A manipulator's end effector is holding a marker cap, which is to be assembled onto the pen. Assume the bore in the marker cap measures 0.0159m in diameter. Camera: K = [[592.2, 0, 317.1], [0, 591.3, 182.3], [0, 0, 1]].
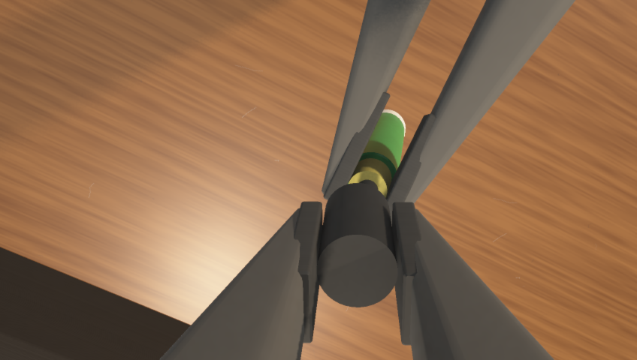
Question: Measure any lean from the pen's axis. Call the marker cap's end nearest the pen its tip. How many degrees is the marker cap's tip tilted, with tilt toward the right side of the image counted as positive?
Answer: -6.4°

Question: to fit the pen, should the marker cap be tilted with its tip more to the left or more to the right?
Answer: right

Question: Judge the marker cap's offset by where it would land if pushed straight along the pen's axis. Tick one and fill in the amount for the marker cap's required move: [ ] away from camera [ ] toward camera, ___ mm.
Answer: Away from camera, 3 mm

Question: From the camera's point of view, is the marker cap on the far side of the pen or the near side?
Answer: The near side

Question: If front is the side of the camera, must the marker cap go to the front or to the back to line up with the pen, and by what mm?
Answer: To the back, 3 mm.
